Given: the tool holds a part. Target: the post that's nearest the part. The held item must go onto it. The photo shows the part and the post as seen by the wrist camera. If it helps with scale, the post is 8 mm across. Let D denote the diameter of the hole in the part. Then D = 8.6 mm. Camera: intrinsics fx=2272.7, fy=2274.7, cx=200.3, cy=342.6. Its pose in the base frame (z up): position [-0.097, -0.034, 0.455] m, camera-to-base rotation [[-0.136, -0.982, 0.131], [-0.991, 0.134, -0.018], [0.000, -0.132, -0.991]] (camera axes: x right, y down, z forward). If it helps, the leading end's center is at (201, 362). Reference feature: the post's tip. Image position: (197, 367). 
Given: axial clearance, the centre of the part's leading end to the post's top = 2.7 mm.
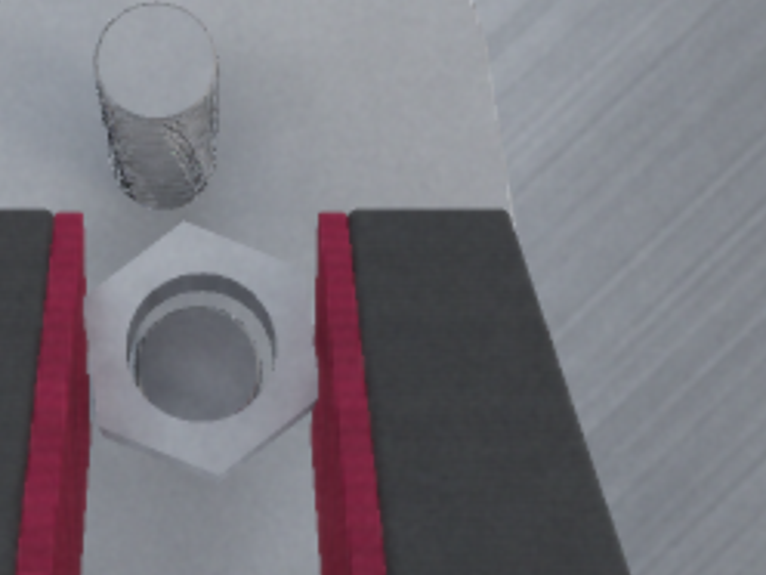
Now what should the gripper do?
It's lined up and straight, so push it straight on.
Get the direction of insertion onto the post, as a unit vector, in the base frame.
[0.00, 0.00, -1.00]
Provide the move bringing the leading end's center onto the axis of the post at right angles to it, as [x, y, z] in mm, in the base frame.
[0.0, 0.2, 0.0]
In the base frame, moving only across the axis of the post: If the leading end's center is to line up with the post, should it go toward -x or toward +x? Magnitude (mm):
0 mm
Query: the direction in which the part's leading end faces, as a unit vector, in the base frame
[0.00, 0.00, -1.00]
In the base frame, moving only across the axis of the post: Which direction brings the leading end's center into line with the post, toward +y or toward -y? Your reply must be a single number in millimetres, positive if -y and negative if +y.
0
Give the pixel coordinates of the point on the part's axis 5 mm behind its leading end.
(201, 351)
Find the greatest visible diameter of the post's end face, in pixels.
125
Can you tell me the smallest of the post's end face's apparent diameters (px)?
123
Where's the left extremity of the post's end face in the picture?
(135, 367)
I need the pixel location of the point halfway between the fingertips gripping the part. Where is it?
(200, 327)
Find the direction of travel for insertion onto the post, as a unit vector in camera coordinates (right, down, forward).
[0.00, 0.13, 0.99]
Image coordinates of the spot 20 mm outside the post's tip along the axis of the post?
(197, 321)
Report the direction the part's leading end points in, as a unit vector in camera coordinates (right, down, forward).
[0.00, 0.13, 0.99]
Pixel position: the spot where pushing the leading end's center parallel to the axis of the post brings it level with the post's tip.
(201, 367)
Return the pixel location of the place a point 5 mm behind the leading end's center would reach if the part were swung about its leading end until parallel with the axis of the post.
(201, 351)
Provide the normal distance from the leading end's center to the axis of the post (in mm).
0
